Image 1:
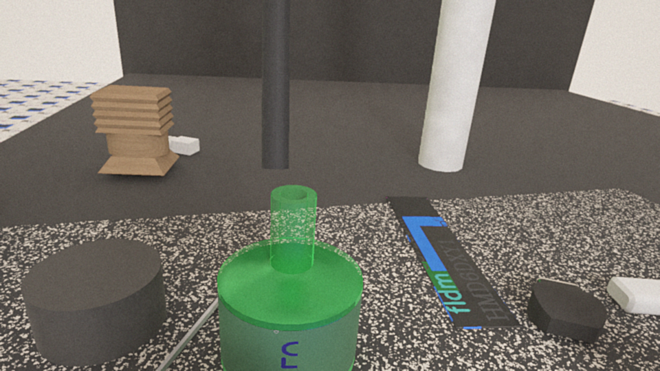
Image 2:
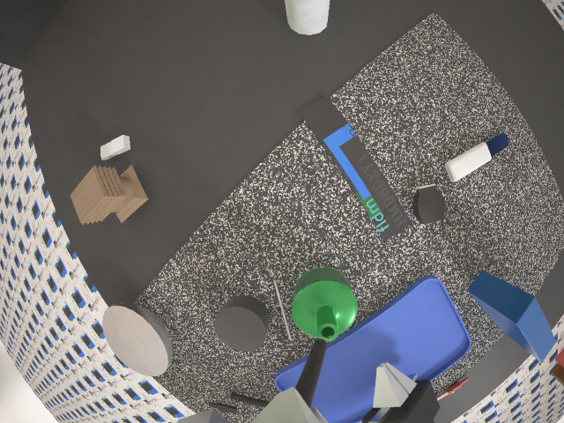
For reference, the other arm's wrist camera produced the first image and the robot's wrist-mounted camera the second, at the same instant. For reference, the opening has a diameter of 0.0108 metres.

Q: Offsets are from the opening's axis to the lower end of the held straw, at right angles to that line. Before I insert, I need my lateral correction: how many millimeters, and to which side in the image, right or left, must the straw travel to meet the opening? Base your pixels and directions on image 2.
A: 6.5 mm, right

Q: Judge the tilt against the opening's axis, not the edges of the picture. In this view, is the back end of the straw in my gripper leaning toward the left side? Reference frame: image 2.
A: Yes

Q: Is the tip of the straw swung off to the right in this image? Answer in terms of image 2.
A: Yes.

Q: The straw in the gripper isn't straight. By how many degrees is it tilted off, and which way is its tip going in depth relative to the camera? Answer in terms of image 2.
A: 14°, tip away from the camera

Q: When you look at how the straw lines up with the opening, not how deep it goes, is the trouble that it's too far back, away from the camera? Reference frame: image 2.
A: Yes

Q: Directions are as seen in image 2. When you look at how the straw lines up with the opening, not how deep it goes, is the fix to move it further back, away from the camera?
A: No

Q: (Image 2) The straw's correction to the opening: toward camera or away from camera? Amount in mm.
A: Toward camera, 3.4 mm.
